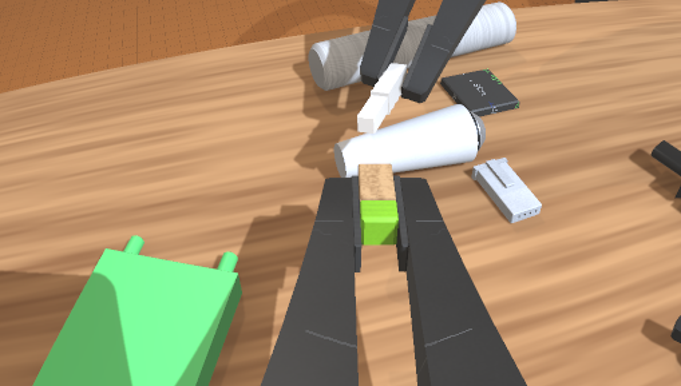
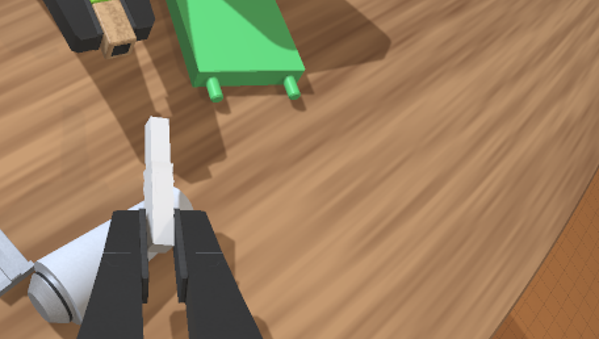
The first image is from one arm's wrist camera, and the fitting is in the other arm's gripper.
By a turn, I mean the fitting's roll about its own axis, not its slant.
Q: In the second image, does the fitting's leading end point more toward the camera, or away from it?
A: away
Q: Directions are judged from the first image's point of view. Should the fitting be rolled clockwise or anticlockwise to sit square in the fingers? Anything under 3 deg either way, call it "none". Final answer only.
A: clockwise
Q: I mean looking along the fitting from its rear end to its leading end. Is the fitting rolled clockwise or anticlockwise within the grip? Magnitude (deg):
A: 15 deg clockwise
